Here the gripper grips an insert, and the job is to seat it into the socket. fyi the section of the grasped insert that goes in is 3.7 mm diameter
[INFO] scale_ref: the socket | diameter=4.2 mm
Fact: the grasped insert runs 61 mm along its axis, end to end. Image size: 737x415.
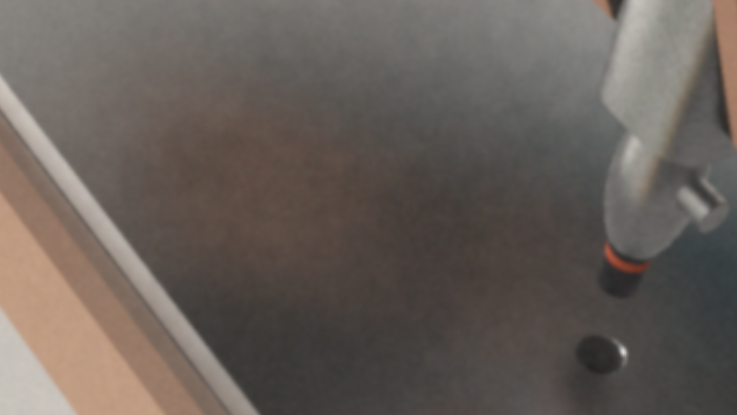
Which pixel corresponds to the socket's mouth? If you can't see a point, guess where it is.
(600, 353)

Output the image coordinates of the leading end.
(617, 282)

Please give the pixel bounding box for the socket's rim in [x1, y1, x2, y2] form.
[575, 334, 624, 373]

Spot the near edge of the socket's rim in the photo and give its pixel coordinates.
(594, 371)

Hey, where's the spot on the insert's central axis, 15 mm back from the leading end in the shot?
(672, 139)

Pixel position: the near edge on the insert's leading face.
(612, 297)

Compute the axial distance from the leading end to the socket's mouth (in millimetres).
6

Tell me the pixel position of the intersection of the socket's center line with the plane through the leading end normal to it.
(616, 307)

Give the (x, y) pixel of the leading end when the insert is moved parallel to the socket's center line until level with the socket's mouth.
(601, 329)

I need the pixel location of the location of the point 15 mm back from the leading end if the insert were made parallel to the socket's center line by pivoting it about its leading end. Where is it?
(666, 141)

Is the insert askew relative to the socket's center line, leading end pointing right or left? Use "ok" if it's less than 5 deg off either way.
ok

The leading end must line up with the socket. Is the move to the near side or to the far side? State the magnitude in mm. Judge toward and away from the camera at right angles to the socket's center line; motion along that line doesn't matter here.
3 mm to the near side

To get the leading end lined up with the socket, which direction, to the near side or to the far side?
Near side
